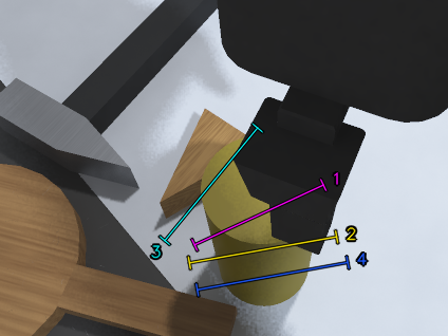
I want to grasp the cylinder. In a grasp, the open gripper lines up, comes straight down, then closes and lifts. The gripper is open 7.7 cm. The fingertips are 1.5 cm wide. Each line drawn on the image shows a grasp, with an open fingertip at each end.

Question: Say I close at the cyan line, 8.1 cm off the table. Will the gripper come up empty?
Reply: Yes.
